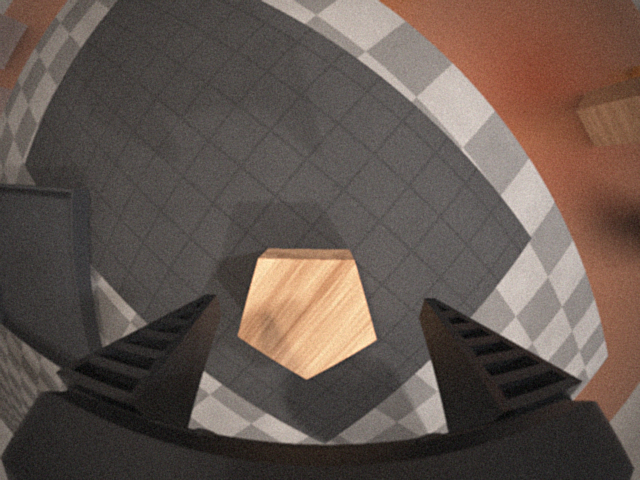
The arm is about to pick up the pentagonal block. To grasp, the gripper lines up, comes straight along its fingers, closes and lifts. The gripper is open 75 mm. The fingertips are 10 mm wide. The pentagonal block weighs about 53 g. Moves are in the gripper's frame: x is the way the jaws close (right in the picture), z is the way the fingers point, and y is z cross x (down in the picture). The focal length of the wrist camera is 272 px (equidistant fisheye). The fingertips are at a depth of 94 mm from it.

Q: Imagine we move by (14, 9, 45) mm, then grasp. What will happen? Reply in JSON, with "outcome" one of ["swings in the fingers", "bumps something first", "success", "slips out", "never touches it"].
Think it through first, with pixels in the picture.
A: Open fingertips: (275, 265) and (417, 267)
Their height above the table: 15 mm
Way in: a finger hits the pentagonal block at (273, 284).
Answer: {"outcome": "bumps something first"}

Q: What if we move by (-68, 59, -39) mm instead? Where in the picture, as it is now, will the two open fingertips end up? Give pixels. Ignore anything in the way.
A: (108, 425) and (245, 464)

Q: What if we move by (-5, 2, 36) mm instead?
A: (234, 263) and (388, 266)

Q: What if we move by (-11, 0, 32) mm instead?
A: (220, 262) and (379, 265)

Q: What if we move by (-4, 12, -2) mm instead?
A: (215, 331) and (407, 335)
